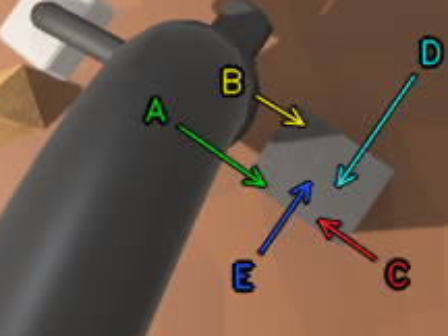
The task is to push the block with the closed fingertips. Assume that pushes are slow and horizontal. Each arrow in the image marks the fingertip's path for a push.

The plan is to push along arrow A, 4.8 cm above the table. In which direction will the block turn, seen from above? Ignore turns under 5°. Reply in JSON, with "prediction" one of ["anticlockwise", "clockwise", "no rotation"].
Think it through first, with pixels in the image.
The push goes from (179, 126) to (263, 184).
In the image, it goes mostly right.
The center of mass is at (318, 171).
The push's line passes below the center of mass.
Pushing right, below the center of mass, turns it counterclockwise.
Answer: {"prediction": "anticlockwise"}
